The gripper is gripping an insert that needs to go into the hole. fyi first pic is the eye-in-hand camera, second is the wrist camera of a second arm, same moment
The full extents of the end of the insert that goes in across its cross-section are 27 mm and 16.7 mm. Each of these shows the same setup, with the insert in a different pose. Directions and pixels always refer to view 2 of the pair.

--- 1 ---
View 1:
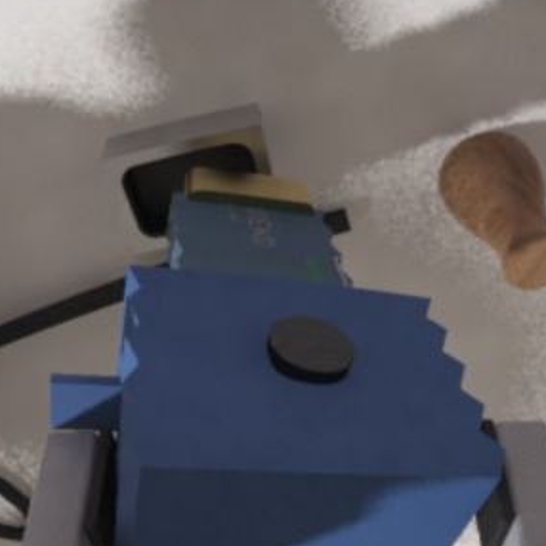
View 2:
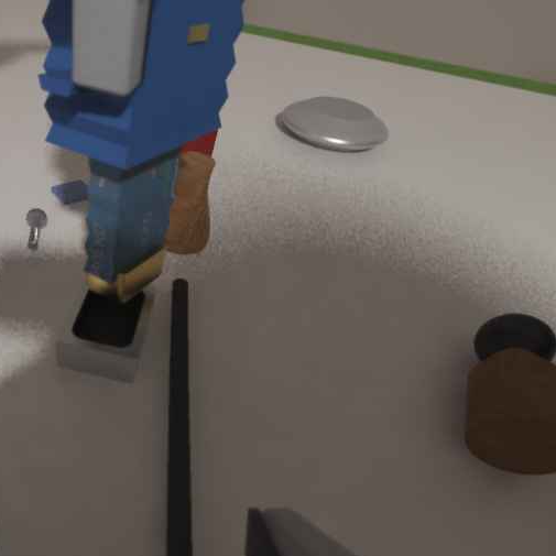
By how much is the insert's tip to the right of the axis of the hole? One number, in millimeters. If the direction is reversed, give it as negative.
4
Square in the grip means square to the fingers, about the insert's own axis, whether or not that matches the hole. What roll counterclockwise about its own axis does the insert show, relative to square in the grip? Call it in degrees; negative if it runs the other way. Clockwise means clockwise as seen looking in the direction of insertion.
-15.2
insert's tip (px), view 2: (124, 280)
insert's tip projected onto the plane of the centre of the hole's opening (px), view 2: (122, 293)
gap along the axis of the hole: 6 mm

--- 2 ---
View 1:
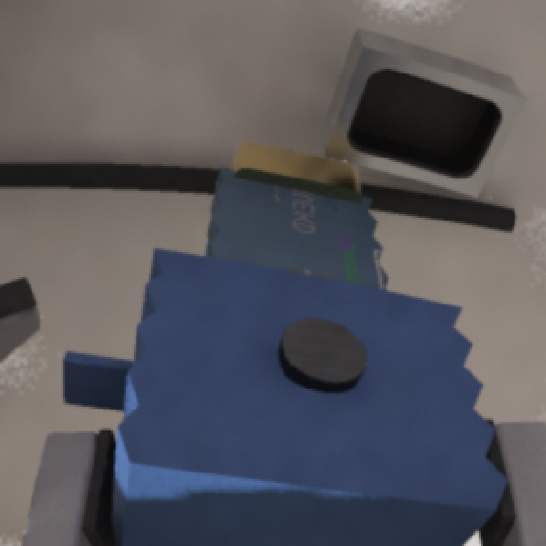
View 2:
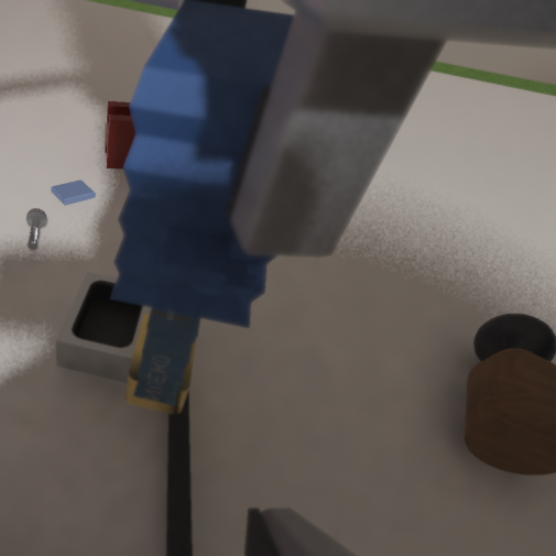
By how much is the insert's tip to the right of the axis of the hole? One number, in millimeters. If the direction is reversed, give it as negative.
19
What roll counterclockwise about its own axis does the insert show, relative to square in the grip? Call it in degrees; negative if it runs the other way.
-15.5
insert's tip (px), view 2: (158, 375)
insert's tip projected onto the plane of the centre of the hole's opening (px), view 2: (157, 378)
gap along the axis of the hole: 2 mm

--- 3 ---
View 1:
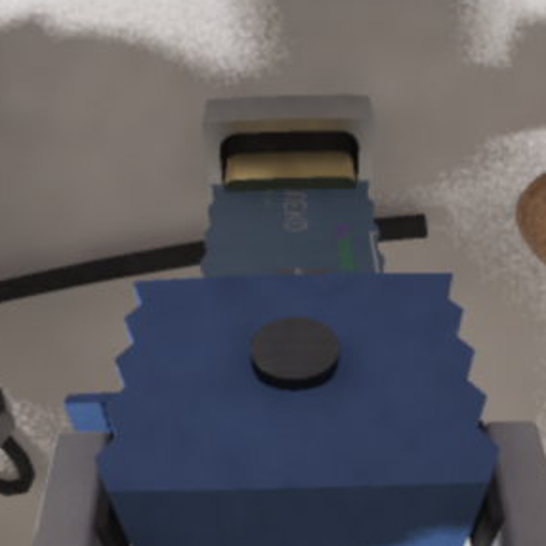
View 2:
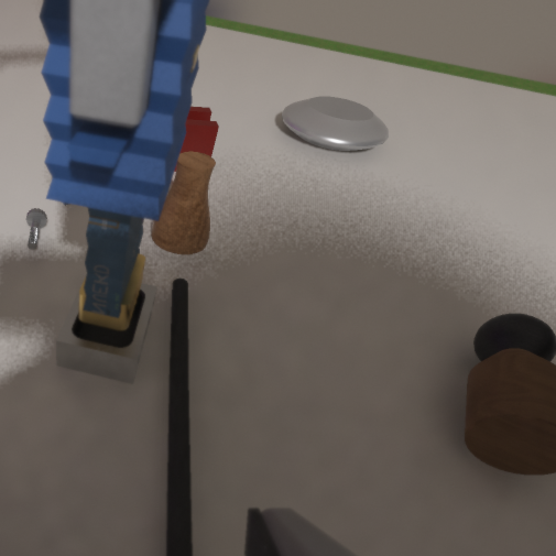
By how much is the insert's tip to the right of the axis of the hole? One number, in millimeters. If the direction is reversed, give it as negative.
0
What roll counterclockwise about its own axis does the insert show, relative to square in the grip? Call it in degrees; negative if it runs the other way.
0.0
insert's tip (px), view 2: (111, 301)
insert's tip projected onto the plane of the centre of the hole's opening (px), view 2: (110, 311)
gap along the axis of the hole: 5 mm

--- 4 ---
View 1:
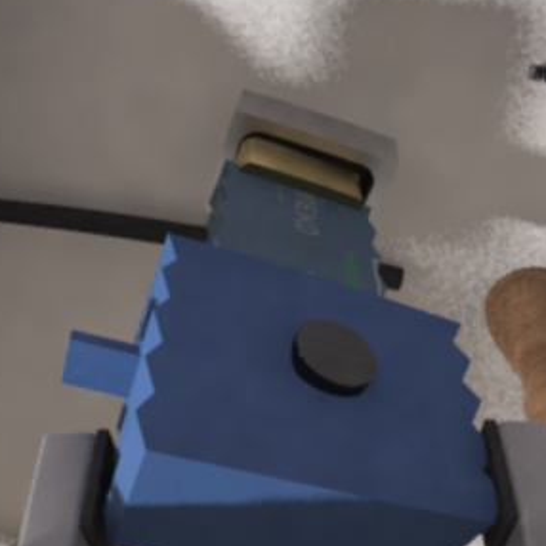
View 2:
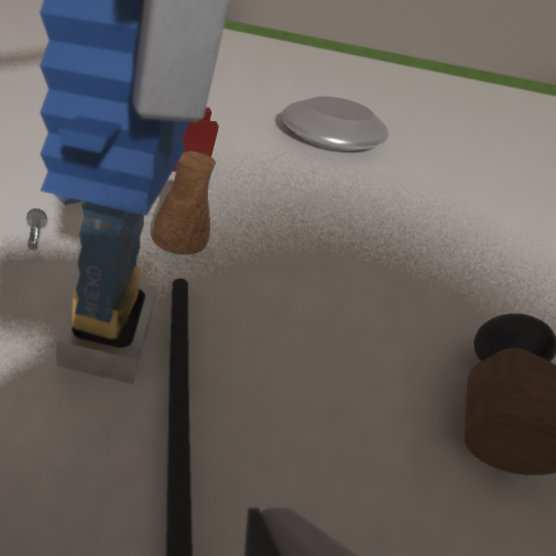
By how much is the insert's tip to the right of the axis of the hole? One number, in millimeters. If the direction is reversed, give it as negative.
-2
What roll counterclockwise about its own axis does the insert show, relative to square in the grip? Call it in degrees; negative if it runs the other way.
-23.0
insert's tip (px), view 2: (105, 311)
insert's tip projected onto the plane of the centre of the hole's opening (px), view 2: (105, 315)
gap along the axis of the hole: 2 mm

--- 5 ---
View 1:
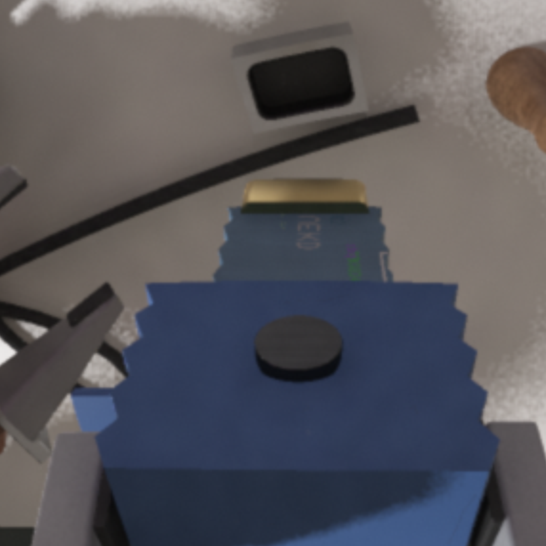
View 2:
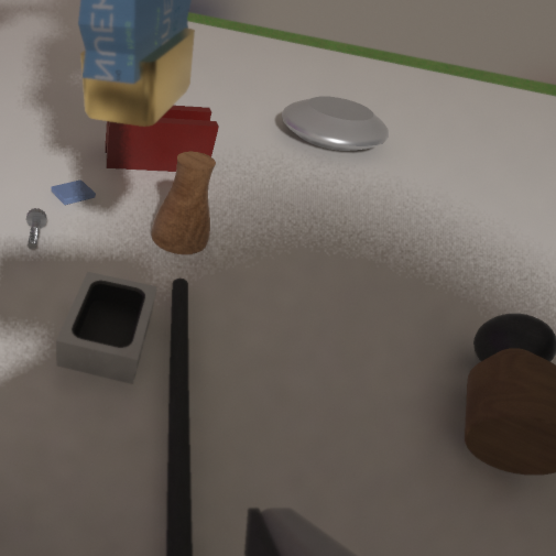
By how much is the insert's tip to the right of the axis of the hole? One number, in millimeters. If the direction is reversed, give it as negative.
2
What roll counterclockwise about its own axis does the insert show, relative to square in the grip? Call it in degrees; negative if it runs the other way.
-0.1
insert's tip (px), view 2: (139, 102)
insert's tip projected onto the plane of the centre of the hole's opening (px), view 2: (115, 315)
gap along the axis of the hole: 70 mm
